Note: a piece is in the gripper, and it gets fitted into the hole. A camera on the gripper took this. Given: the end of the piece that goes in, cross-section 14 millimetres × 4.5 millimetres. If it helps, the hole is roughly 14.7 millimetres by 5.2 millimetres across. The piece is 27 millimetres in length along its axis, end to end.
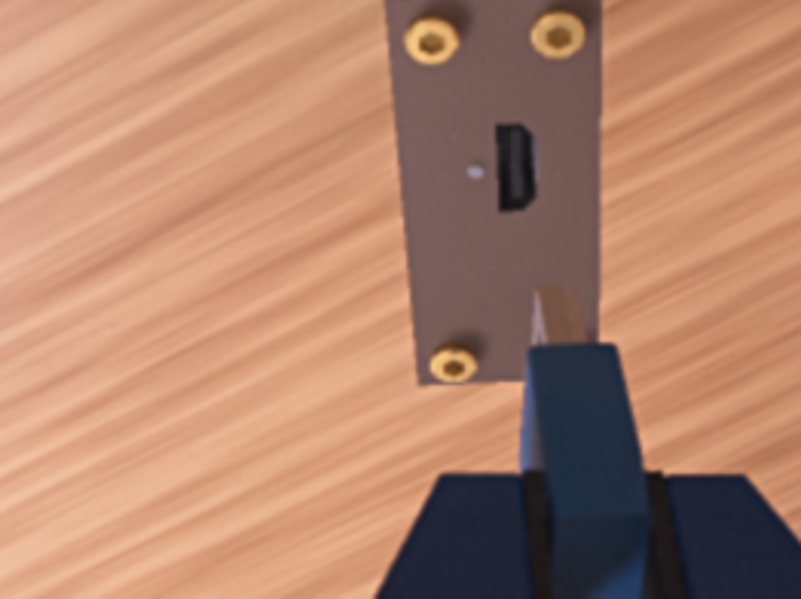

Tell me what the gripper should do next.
Swing the piece's tail end 3° left, pivoting on its tip. Twist it 4° counterclockwise, as seen from its tail end. Move the piece 2.4 mm left and 5.3 mm away from the camera. Then slide it straight in.
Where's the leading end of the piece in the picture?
[553, 331]
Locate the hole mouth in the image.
[516, 168]
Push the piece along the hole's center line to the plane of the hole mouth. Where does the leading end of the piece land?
[531, 134]
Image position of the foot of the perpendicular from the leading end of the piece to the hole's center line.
[535, 369]
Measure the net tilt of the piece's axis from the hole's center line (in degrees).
3
